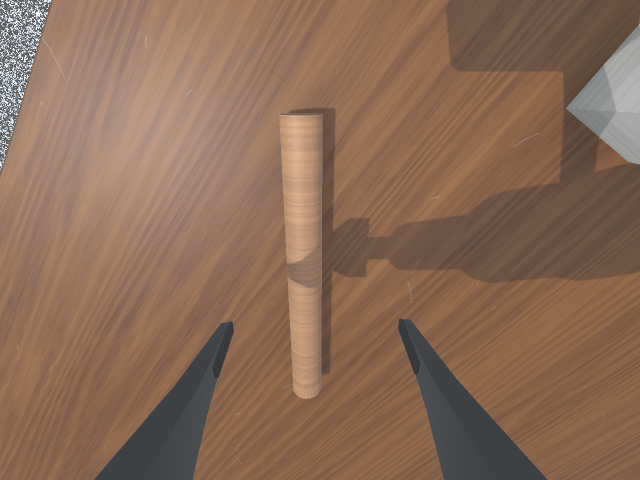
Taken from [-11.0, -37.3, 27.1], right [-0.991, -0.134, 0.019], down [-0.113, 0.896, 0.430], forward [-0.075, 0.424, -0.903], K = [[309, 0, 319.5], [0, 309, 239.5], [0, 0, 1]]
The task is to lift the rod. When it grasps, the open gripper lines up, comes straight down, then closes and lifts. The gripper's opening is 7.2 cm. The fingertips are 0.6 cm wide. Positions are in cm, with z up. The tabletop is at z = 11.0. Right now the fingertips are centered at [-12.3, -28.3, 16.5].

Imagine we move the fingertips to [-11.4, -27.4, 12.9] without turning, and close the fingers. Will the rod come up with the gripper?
No.
